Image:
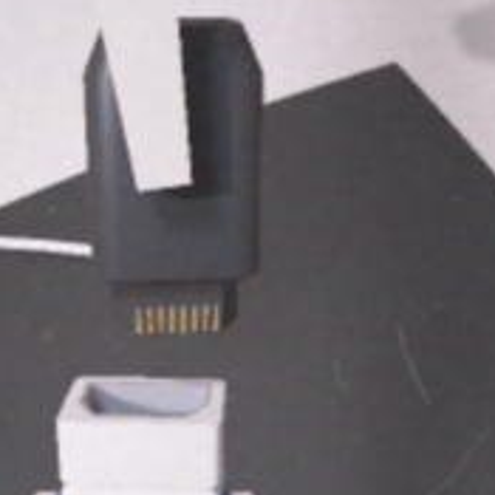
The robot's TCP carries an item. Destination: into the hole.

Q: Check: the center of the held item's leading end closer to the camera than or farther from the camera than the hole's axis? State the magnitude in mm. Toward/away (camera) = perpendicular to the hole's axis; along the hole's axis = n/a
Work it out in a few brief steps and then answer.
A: Tip at (175, 318), hole at (144, 399)
Gap along the axis ≈ 11.6 mm
Pushed straight in, it lands at (175, 397)
Its miss has a component of 1.4 px farther from the camera
Scale that way ≈ 2.67 px/mm
Offset = 1.4 / 2.67 = 0.5 mm
Answer: 0.5 mm farther

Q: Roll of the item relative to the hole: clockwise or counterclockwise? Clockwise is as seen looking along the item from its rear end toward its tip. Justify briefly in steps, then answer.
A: Across its tip, its midline runs from (113, 320) to (236, 316)
Matched to the hole, that would run from (114, 317) to (236, 319)
So it's rolled about 8° counterclockwise
Answer: counterclockwise

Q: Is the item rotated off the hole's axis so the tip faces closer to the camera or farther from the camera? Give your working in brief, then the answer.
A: If it were straight, the item would be seen about 73° from end-on
It's seen about 67° from end-on
Its rear end leans 73 - 67 = 6° closer to the camera, so its tip points farther from the camera
Answer: farther

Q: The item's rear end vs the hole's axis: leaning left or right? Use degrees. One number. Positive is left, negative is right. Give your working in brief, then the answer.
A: Tip at (175, 318)
10 mm back along its center line: (174, 248)
If it were straight, that would be at (174, 246)
The difference has a component of 0.6 px left
At about 7.65 px/mm, that's 0.6 / 7.65 = 0.1 mm
Its rear end leans asin(0.1 / 10) = 1° that way, so its tip points right
Answer: 1

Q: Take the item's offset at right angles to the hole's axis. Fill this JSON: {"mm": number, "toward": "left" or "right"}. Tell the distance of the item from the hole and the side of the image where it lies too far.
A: {"mm": 4.4, "toward": "right"}

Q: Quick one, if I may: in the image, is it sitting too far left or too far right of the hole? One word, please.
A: right

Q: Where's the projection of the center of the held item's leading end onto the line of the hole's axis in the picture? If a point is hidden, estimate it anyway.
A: (142, 319)
